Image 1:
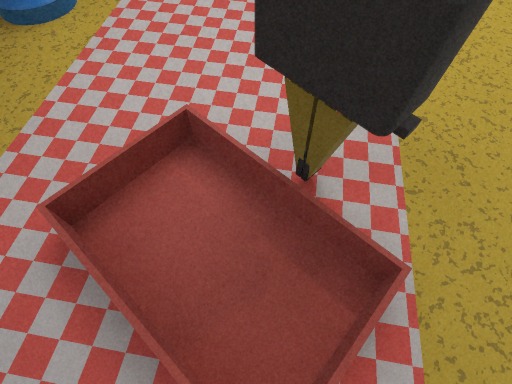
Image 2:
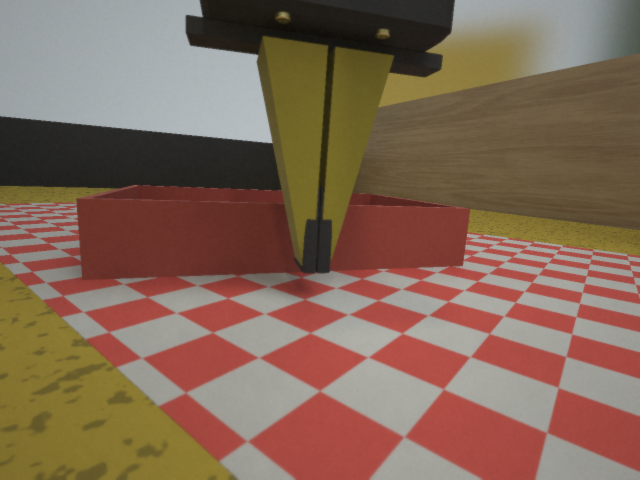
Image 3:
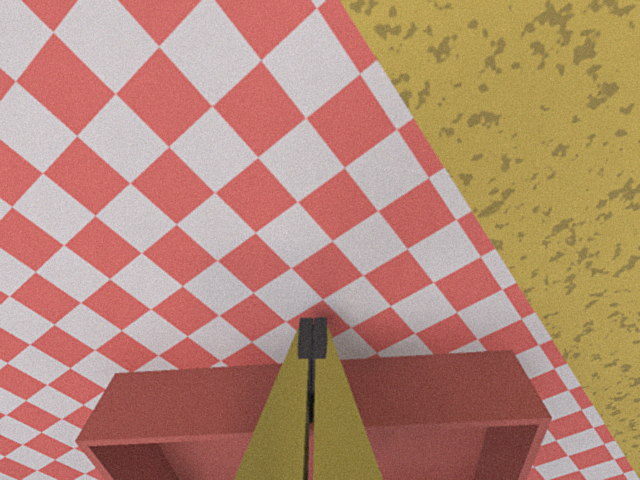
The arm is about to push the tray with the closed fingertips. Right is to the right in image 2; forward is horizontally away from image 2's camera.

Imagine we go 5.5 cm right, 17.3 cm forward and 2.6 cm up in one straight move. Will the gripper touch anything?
Yes
